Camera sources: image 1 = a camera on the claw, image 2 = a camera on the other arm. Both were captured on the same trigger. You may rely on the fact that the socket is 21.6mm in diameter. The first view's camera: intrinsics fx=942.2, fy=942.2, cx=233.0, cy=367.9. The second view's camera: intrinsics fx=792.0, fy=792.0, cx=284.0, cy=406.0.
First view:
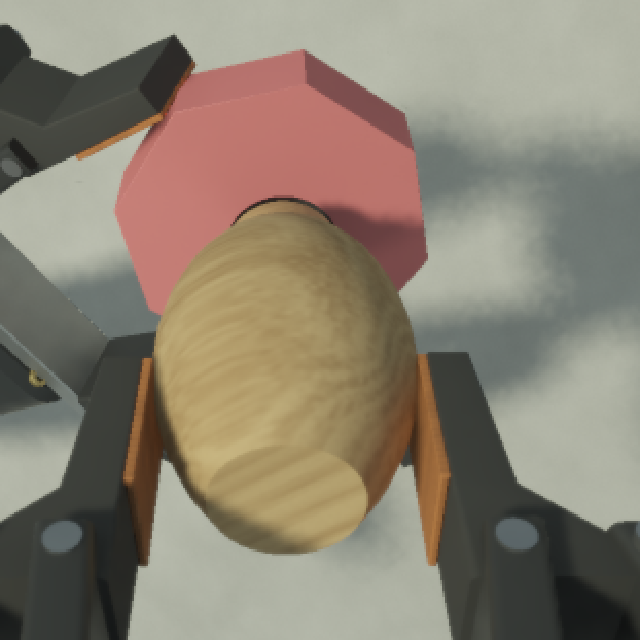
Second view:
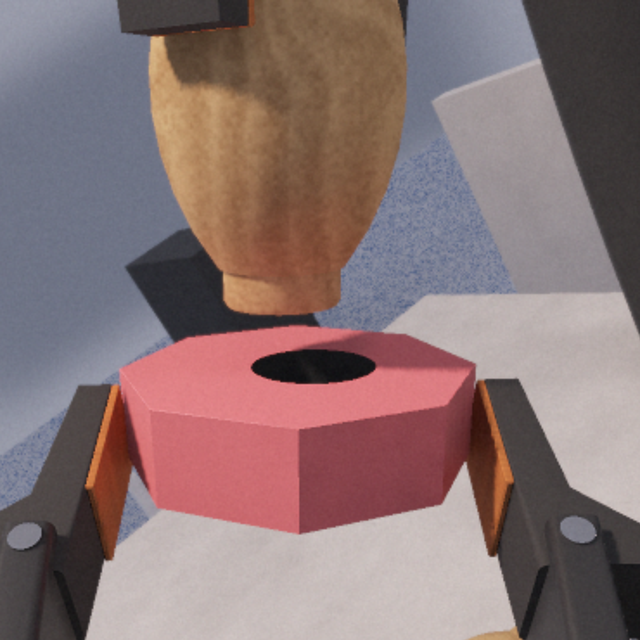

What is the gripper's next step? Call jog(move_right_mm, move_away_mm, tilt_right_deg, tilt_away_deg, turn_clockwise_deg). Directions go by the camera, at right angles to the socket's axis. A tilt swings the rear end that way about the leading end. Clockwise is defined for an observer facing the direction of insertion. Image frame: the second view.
jog(5.1, -3.3, 0, 0, 0)
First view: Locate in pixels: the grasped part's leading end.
(282, 247)
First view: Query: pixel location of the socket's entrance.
(282, 245)
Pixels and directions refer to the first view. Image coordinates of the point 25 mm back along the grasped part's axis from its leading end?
(283, 331)
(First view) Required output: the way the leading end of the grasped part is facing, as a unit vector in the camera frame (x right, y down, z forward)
[0.03, -0.64, 0.77]
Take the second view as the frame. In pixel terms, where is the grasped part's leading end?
(282, 303)
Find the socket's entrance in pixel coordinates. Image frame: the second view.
(313, 365)
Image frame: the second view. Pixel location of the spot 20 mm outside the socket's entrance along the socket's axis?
(312, 247)
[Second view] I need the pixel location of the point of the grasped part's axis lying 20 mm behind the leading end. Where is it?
(280, 182)
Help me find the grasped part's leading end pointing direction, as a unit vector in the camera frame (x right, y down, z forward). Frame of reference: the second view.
[0.02, 0.95, 0.33]
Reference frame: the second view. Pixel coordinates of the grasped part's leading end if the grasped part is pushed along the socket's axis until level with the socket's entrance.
(283, 360)
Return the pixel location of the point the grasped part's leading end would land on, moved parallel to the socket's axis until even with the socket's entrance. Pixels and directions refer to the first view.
(281, 217)
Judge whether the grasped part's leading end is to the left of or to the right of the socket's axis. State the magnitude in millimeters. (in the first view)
0.0 mm
